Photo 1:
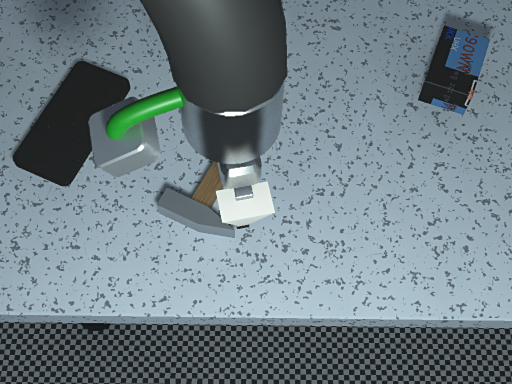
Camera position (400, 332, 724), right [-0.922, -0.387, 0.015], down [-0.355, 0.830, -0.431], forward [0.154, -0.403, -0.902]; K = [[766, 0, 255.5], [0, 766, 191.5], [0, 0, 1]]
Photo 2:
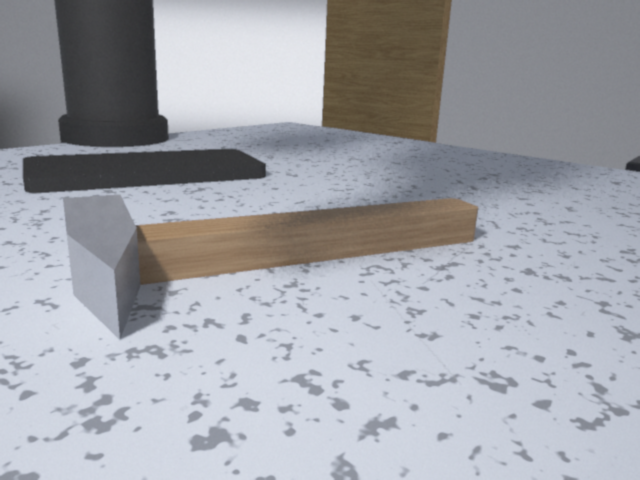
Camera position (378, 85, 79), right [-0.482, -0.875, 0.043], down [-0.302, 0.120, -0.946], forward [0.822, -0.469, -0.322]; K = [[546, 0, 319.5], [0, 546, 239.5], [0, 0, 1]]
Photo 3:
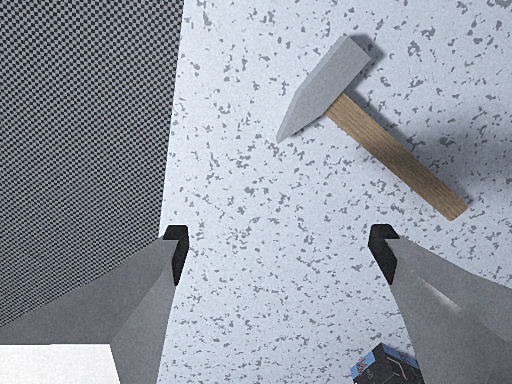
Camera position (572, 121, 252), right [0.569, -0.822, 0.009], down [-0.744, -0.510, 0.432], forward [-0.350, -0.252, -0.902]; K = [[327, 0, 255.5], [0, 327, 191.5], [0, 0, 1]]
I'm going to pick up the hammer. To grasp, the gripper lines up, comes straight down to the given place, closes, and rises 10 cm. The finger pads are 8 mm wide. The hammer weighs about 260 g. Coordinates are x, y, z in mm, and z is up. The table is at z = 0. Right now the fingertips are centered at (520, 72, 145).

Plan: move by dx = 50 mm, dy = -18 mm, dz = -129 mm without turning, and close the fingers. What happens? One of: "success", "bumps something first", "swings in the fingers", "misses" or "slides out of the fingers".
success
